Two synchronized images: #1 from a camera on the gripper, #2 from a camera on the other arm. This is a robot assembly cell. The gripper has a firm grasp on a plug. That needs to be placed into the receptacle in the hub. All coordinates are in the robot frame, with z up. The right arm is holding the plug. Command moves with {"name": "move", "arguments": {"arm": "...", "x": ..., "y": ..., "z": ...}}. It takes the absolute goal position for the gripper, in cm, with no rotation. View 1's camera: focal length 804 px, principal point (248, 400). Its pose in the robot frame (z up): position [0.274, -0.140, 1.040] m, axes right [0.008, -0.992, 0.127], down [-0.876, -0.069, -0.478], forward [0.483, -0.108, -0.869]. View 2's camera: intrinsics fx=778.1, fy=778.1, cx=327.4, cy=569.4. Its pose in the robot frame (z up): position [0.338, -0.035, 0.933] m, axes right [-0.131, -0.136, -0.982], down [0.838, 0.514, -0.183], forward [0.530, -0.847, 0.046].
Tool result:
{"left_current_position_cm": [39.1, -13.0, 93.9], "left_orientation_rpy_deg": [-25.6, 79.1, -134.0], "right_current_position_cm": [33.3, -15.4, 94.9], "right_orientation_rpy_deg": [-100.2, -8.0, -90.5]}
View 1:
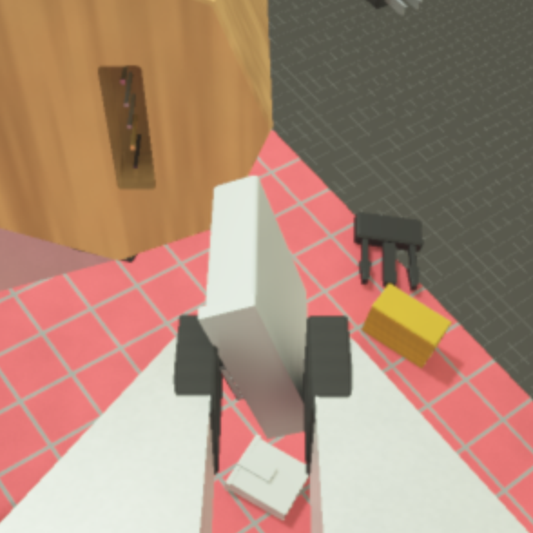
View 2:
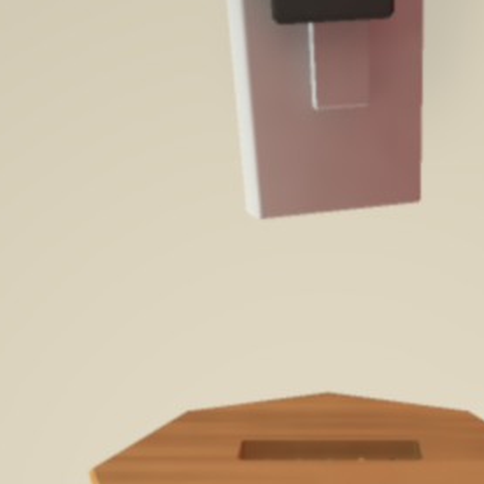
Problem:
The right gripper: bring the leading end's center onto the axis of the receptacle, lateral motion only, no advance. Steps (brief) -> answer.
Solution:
Now at [33.3, -15.4, 94.9]
Move by [0.0, 2.2, -0.2]
x: 33.3 + 0.0 = 33.3
y: -15.4 + 2.2 = -13.2
z: 94.9 - 0.2 = 94.7
Answer: {"name": "move", "arguments": {"arm": "right", "x": 33.3, "y": -13.2, "z": 94.7}}
